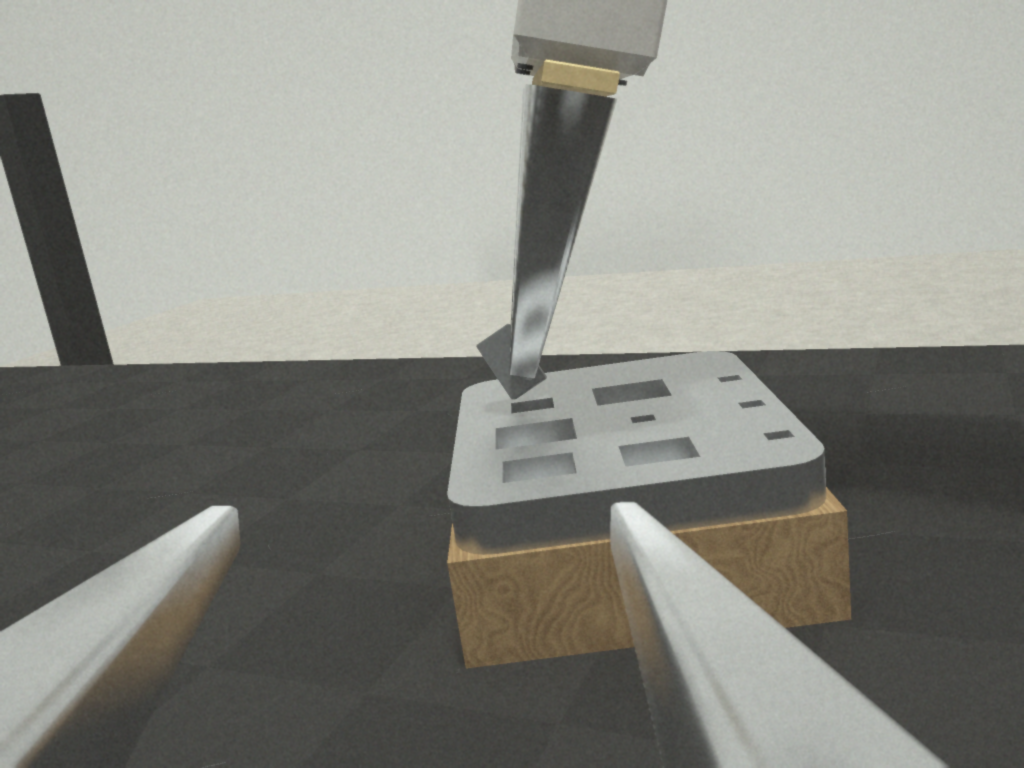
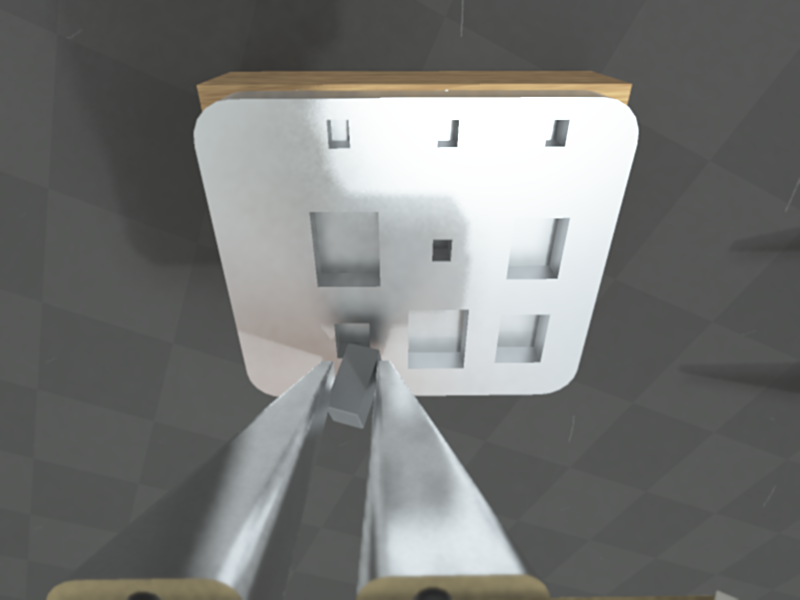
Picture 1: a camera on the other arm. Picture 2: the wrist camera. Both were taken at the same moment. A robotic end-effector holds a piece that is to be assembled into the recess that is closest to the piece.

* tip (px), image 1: x=530, y=389
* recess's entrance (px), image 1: x=532, y=405
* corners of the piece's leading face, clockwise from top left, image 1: x=513, y=399, x=544, y=378, x=546, y=378, x=516, y=399
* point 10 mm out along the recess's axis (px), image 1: x=528, y=378
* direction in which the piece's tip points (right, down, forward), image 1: [0.56, 0.83, -0.06]
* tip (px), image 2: x=367, y=354
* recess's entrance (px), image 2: x=352, y=341
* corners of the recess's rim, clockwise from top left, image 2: x=334, y=323, x=369, y=323, x=370, y=357, x=337, y=358
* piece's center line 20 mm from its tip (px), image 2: x=347, y=409
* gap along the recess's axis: 7.8 mm
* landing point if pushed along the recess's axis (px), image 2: x=367, y=340
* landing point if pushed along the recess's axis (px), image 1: x=533, y=409
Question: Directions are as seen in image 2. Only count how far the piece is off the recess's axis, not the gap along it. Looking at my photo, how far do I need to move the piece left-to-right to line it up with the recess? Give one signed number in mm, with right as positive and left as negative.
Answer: -5.3 mm
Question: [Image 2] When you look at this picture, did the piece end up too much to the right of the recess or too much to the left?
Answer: right
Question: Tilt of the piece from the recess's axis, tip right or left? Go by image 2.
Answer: right
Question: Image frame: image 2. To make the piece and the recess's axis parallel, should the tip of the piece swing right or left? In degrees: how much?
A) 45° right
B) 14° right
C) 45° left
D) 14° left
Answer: D
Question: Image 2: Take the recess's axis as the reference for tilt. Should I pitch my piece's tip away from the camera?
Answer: Yes.
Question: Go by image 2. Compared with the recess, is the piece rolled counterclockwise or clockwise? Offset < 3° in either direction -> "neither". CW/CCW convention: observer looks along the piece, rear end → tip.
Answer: neither
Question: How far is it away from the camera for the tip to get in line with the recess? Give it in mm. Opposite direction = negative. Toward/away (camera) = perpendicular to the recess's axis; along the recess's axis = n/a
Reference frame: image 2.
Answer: 0.8
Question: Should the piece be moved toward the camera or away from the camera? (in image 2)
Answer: away from the camera
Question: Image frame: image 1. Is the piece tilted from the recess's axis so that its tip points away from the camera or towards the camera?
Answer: towards
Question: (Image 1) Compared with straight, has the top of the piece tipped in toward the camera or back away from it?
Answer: It has tipped 19 degrees back away from the camera.
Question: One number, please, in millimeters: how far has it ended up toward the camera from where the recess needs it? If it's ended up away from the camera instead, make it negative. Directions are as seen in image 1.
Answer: +5.4 mm
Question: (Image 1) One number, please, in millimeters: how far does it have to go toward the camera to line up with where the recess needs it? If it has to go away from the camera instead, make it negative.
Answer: -5.4 mm
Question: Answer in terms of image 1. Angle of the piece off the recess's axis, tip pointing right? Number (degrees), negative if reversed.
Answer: 26
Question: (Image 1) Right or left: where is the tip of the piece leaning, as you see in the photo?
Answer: right
